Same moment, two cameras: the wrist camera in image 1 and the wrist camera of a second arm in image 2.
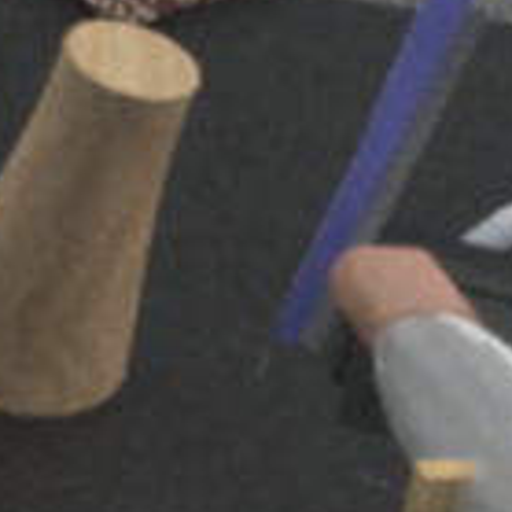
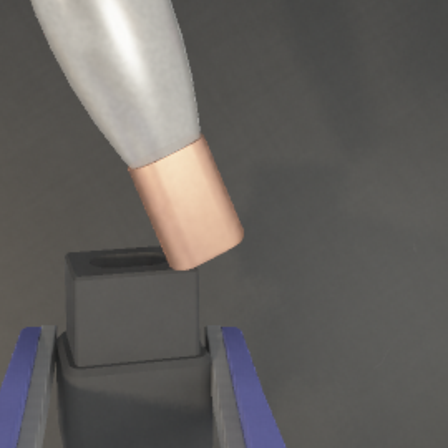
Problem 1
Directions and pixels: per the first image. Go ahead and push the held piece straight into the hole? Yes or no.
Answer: No. Swing the held piece's tail end 21° left and 5° towards the camera, pivoting on its leading end. Turn it 6° clockwise, as seen from its tail end. Shift the held piece 6.2 mm right and 11.6 mm away from the camera. Then push it straight in.
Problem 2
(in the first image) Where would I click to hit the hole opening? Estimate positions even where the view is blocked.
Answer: (435,388)
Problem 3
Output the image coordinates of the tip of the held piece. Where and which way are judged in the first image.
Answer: (382,274)
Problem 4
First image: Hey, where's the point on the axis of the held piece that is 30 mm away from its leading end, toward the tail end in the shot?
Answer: (498,439)
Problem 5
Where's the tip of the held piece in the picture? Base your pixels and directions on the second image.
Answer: (208,251)
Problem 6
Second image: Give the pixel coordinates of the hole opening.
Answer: (129,259)
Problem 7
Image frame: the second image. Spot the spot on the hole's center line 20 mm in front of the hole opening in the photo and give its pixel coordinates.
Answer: (125,106)
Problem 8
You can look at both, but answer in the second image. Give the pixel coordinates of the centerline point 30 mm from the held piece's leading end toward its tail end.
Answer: (108,18)
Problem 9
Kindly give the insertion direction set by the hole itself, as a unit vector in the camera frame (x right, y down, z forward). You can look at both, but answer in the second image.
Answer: [0.02, 1.00, 0.09]
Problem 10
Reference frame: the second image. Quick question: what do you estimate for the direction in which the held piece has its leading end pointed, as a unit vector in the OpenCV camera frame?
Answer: [0.39, 0.91, 0.12]
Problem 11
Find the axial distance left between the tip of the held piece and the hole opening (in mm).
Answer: 3.5 mm
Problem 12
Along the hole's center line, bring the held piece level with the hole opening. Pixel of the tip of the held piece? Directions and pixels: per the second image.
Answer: (208,280)
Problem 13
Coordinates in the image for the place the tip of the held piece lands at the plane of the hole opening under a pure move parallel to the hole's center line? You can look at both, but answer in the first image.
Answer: (384,261)
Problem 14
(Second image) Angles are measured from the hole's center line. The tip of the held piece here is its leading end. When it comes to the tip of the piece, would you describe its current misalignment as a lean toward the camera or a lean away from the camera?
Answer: Away
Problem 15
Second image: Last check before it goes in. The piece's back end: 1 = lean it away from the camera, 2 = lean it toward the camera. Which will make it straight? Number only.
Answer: 1
